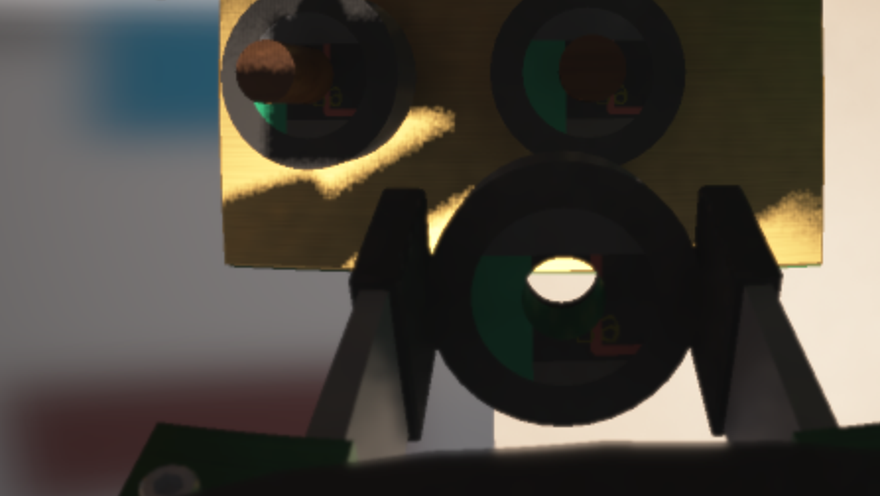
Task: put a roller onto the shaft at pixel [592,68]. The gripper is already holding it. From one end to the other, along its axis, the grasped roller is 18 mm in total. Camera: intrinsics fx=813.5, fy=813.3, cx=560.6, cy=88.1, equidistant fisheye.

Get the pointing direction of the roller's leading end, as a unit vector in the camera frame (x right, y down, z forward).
[-0.02, 0.01, 1.00]
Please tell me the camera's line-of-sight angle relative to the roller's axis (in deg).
12.1°
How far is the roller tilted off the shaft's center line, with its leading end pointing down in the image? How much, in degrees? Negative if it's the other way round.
0.0
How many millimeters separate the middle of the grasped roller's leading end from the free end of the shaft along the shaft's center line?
Unclear from nearly end-on: about 0 to 13 mm. A look from the side would settle it.
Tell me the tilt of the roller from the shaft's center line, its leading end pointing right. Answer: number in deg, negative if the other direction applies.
-1.2
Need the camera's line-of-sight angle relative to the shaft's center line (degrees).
2.9°
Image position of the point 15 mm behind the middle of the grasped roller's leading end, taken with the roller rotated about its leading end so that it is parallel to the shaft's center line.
[561, 292]
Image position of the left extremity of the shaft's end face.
[559, 68]
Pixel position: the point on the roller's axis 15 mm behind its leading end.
[563, 292]
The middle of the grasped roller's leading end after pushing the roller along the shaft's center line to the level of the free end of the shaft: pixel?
[561, 262]
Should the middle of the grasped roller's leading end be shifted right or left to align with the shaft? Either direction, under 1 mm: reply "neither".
Right
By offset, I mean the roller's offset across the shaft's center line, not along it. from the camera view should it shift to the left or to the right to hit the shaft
to the right
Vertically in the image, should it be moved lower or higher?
Higher
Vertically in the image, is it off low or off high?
Low
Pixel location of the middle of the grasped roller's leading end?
[561, 267]
